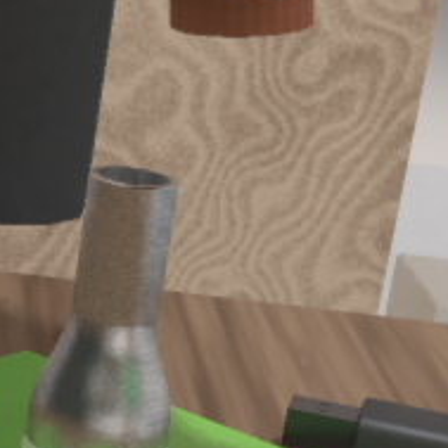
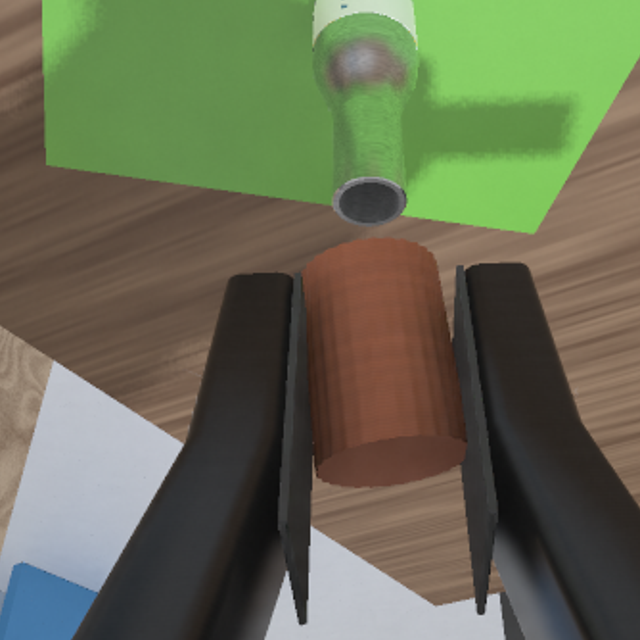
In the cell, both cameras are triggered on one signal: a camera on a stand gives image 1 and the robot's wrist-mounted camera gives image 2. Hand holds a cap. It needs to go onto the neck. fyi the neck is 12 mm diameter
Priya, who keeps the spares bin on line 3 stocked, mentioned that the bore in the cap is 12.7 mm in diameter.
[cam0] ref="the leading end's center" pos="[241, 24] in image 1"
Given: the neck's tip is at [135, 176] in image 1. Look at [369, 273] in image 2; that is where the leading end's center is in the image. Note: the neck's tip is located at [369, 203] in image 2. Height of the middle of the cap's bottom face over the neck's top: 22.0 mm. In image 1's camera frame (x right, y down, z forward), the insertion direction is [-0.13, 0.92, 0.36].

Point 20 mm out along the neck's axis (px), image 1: [157, 23]
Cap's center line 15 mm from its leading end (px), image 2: [383, 382]
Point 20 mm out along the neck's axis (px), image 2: [372, 308]
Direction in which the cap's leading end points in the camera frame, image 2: [-0.14, -0.79, 0.60]
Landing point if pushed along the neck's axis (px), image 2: [365, 154]
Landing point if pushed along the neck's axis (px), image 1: [213, 193]
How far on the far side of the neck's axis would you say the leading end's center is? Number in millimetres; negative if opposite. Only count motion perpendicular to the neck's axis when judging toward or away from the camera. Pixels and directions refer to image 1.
-3.3
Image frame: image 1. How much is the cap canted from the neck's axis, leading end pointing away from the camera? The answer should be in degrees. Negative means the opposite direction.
2
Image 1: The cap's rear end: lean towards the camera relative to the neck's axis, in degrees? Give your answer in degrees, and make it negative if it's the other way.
2
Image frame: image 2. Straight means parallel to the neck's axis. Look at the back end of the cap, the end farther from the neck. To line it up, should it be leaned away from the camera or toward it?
Toward it
